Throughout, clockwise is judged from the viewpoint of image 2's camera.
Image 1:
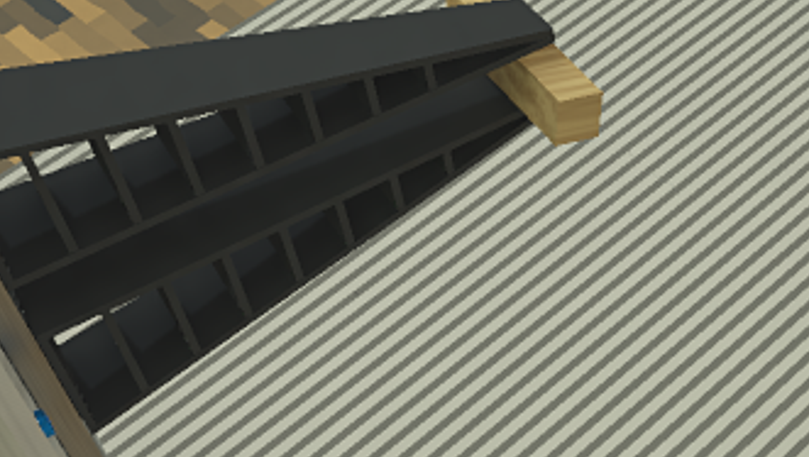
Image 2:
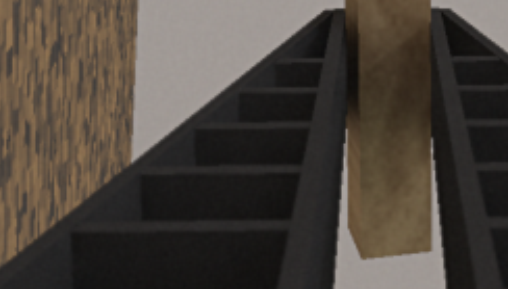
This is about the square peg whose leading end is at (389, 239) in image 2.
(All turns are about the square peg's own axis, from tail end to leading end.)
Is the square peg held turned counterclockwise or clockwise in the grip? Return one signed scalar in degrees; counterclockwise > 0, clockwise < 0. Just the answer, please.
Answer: 12
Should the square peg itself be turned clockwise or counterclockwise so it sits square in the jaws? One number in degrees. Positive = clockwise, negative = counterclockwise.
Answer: 12
